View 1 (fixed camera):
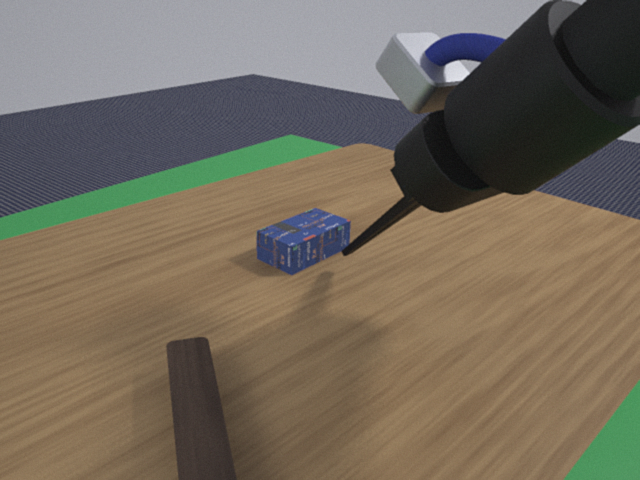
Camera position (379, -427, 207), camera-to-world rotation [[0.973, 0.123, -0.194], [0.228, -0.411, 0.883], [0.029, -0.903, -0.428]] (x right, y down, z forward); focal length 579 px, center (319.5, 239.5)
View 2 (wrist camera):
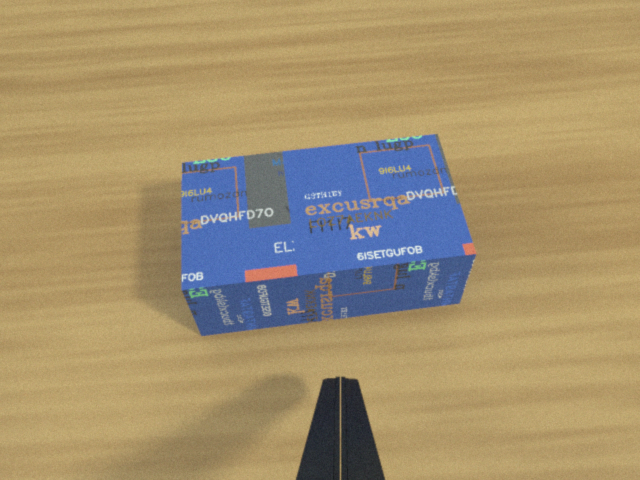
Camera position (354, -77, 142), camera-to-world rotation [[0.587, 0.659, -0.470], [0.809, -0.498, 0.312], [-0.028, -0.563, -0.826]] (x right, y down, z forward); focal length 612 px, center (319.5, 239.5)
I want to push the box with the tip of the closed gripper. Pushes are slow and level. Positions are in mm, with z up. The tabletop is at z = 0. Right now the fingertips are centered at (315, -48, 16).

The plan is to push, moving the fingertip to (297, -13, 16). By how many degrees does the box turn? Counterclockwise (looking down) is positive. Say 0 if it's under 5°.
16

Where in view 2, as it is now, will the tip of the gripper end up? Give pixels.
(411, 247)

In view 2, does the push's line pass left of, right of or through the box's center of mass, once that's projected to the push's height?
Right of it

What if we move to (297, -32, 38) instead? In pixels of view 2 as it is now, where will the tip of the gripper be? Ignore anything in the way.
(348, 233)

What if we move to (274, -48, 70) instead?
(197, 89)

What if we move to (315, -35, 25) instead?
(393, 332)
